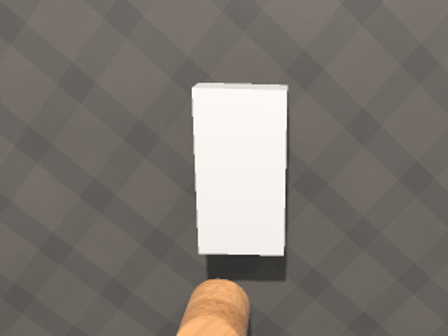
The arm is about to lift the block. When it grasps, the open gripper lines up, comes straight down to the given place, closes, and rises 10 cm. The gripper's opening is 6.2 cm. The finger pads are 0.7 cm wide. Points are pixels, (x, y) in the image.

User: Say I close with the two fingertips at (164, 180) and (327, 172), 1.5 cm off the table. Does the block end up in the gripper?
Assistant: Yes
